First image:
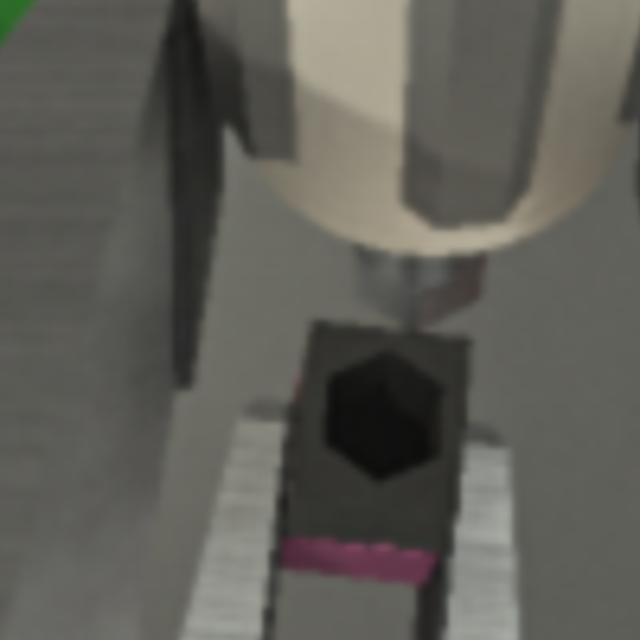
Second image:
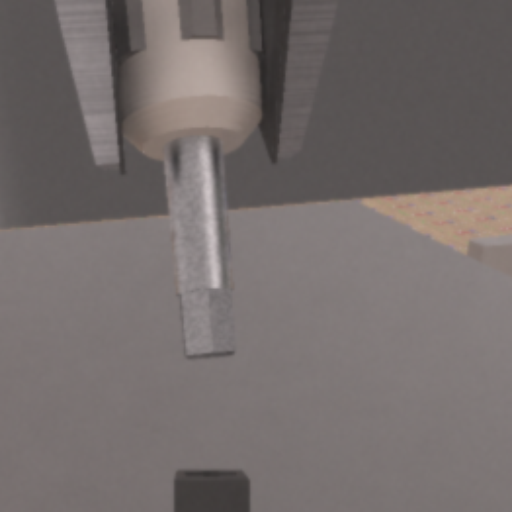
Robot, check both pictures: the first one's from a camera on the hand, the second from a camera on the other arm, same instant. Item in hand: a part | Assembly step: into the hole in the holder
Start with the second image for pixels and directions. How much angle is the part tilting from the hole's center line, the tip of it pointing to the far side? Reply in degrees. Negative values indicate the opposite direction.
1
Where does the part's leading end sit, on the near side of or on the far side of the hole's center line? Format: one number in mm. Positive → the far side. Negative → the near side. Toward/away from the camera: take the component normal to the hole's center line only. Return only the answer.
4.7
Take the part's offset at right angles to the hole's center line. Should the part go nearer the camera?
Yes
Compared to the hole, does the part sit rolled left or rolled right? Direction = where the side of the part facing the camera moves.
right
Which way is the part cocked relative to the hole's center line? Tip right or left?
right
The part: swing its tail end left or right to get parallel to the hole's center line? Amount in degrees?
right, 5 degrees
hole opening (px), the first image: (384, 415)
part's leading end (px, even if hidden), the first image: (417, 266)
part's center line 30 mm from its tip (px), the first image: (429, 85)
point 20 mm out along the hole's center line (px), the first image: (416, 329)
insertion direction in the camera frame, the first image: [-0.10, 0.44, 0.89]
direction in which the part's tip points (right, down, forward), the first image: [-0.01, 0.44, 0.90]
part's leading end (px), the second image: (210, 357)
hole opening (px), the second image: (210, 473)
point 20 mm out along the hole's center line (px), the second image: (211, 343)
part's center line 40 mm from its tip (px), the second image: (187, 84)
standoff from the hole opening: 18.2 mm
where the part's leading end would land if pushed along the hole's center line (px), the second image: (209, 470)
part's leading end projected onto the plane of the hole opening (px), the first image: (389, 349)
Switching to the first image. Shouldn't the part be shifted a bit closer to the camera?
Yes
